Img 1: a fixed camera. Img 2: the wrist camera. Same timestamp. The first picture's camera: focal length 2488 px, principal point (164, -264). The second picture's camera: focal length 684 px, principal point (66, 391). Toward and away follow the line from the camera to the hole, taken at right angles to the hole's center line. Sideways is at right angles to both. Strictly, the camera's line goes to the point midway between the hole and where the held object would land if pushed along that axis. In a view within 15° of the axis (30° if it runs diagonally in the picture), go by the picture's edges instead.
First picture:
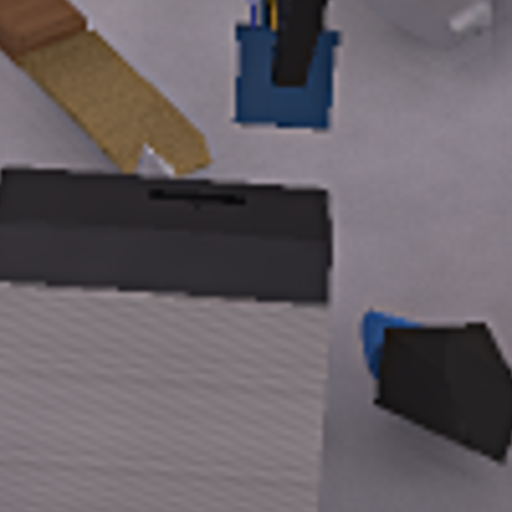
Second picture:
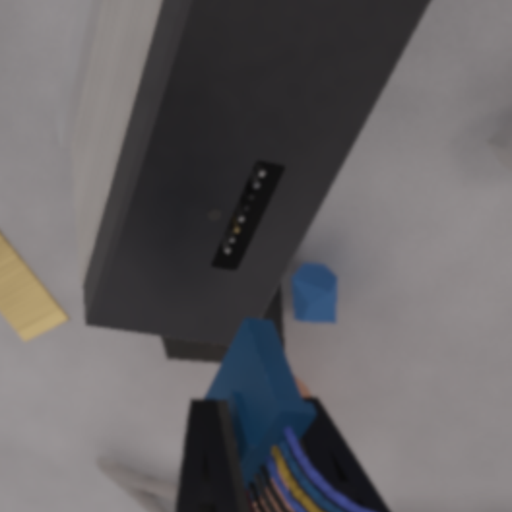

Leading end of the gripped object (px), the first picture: (281, 124)
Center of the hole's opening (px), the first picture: (197, 197)
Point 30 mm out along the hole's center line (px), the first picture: (206, 53)
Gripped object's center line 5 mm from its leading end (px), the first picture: (283, 99)
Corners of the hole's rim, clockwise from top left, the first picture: (150, 189), (246, 196), (245, 205), (148, 198)
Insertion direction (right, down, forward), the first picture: [-0.06, 0.98, 0.18]
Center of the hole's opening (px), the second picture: (245, 219)
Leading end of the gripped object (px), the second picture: (234, 363)
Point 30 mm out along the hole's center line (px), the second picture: (294, 350)
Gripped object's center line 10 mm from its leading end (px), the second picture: (249, 411)
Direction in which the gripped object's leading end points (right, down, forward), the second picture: [-0.05, -0.73, 0.69]
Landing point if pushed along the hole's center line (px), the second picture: (216, 298)
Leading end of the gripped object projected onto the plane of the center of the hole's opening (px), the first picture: (276, 201)

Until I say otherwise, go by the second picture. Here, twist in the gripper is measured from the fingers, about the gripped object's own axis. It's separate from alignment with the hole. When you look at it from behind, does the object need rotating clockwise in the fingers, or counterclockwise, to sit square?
counterclockwise

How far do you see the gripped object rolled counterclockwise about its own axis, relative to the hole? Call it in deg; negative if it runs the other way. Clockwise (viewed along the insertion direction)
0

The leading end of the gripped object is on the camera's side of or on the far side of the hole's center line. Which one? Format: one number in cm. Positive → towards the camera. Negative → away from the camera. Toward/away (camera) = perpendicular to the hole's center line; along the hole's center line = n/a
-1.3

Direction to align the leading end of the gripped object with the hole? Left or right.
Right

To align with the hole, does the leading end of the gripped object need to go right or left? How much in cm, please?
0.8 cm right

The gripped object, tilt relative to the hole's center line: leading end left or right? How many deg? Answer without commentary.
1° left

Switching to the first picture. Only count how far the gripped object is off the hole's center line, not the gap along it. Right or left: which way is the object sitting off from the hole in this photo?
right

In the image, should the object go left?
Yes
